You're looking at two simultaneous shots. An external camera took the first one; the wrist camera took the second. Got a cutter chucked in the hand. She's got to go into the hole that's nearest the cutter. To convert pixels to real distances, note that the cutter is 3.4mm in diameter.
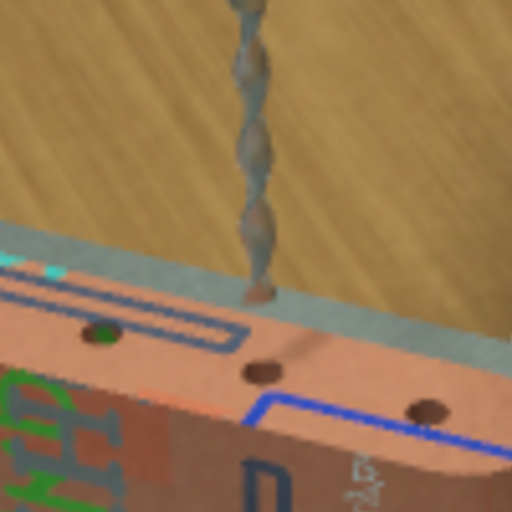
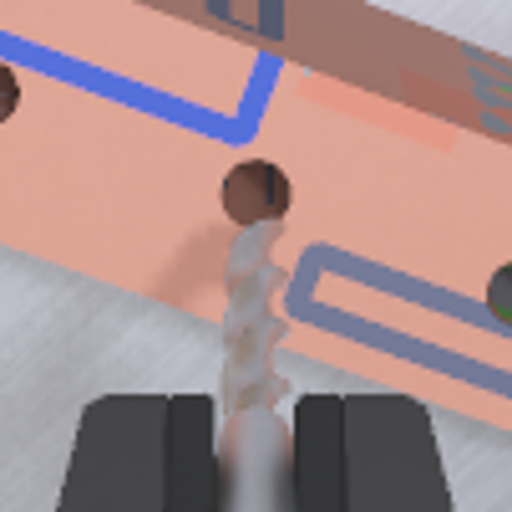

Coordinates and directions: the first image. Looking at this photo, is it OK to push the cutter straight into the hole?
Yes. It's lined up and straight, so slide it straight in.
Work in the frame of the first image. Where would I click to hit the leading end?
[259, 299]
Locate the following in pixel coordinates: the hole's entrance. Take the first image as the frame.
[263, 372]
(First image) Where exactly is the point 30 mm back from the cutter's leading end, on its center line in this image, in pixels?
[249, 22]
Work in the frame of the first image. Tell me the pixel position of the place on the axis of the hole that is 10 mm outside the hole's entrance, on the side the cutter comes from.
[259, 283]
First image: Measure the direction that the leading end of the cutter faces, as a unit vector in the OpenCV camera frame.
[-0.02, 0.82, 0.58]
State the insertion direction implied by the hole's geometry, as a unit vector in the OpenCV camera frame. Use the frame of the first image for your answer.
[-0.02, 0.82, 0.57]
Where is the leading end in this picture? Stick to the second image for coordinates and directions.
[257, 236]
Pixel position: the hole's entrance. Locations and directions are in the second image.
[256, 194]
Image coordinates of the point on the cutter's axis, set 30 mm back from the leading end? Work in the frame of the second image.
[255, 428]
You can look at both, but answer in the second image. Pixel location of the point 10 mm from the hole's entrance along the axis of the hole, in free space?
[256, 246]
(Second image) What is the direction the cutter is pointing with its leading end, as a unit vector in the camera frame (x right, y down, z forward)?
[0.00, -0.41, 0.91]
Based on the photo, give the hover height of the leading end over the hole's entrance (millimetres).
8.3 mm
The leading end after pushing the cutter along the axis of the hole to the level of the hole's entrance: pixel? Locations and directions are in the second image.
[257, 194]
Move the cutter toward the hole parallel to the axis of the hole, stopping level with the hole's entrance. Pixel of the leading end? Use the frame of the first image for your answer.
[262, 372]
